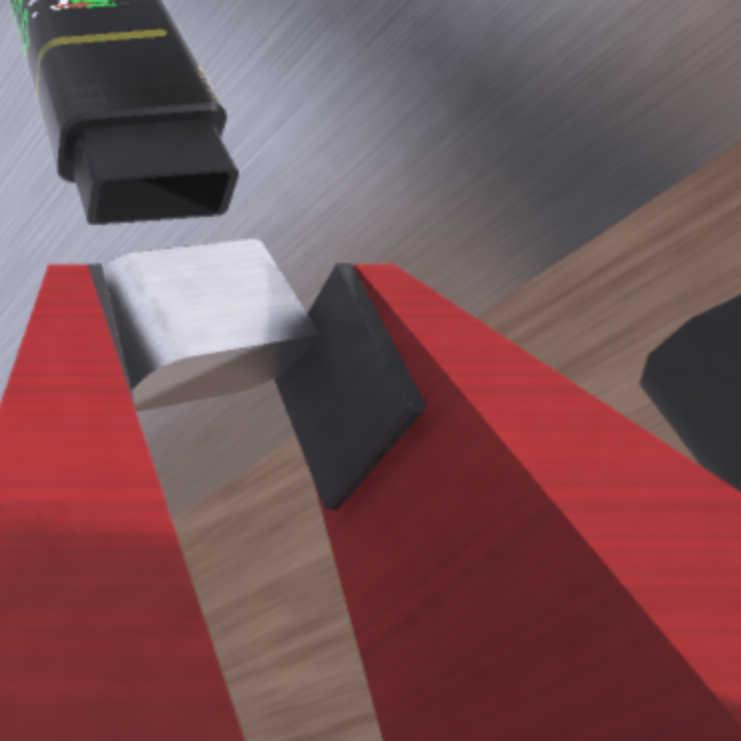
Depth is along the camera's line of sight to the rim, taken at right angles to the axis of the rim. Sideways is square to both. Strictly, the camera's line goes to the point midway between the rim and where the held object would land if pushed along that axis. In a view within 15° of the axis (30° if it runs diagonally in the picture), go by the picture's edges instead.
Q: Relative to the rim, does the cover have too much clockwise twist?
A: Yes.
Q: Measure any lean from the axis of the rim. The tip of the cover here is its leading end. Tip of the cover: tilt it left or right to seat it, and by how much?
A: Right by 6.9°
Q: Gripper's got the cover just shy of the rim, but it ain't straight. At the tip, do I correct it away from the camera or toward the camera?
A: Away
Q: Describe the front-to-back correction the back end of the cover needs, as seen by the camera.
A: Leaning toward the camera
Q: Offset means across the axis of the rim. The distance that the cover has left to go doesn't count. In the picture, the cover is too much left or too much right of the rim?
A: Too much left
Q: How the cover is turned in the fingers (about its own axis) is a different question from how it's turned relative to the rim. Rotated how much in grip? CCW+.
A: -14.3°
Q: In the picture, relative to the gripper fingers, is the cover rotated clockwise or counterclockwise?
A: It's rotated clockwise.
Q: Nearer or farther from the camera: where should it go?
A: nearer
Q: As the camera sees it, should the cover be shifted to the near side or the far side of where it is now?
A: the near side
